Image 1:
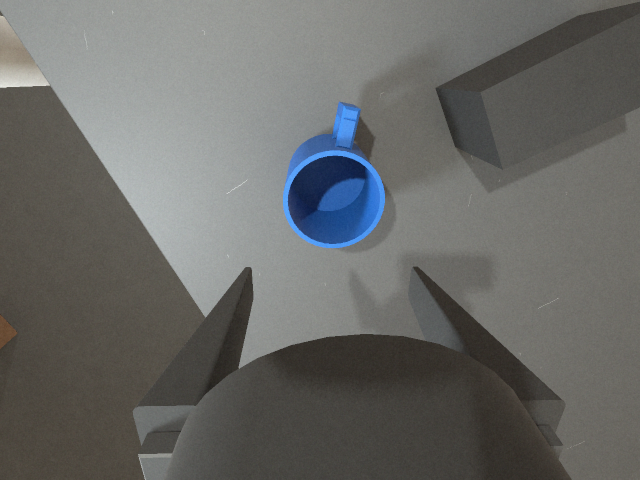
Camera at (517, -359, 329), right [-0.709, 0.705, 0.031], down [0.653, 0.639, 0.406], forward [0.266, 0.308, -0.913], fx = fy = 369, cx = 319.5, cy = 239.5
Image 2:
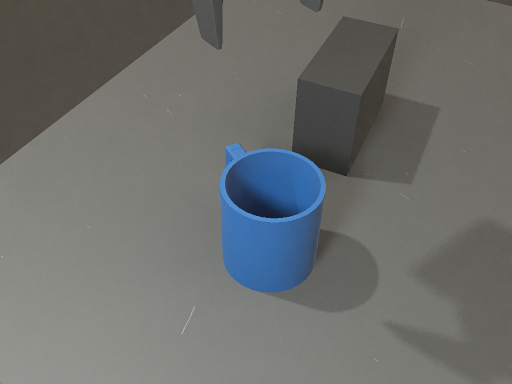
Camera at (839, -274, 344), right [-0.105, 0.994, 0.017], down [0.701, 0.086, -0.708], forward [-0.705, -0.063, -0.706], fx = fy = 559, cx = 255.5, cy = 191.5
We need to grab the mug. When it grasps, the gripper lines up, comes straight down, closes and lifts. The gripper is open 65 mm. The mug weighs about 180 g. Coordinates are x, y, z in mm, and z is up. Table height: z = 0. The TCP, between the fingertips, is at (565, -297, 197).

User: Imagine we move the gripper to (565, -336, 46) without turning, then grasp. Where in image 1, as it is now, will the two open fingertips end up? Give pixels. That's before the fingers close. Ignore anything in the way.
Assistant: (240, 147) and (327, 148)

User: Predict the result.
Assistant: A finger hits the mug on the way in.
